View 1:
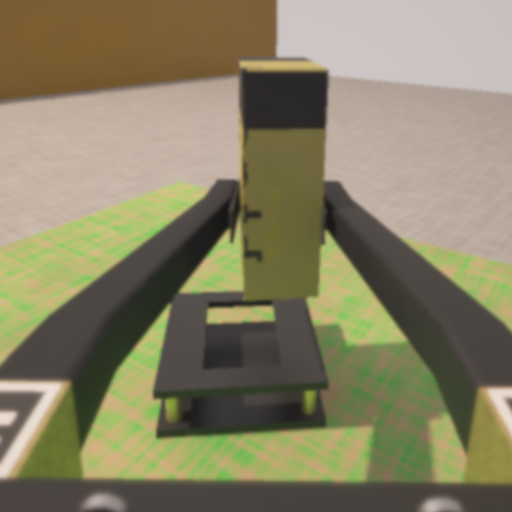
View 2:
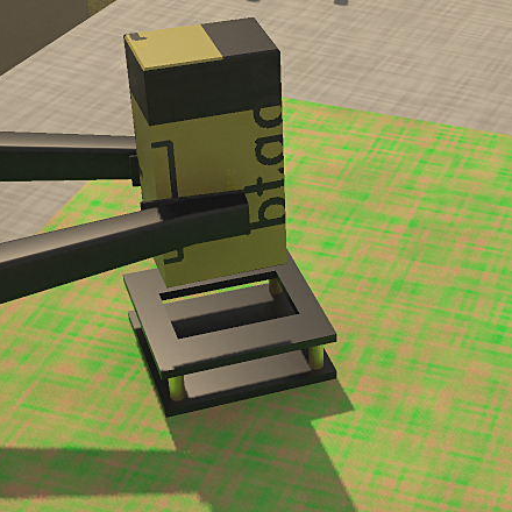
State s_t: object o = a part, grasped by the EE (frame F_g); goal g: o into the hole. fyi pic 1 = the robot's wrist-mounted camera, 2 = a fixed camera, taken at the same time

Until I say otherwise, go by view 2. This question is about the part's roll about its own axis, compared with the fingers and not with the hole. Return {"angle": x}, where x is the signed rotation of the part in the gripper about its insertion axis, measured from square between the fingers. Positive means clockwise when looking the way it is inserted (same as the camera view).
{"angle": -6}
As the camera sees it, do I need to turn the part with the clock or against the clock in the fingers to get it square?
with
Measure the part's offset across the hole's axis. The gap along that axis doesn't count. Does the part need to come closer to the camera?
No.
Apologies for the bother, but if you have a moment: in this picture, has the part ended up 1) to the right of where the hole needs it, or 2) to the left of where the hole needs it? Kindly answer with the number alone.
2
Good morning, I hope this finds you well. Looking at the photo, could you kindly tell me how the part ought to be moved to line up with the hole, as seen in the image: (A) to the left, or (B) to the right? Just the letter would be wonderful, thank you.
B
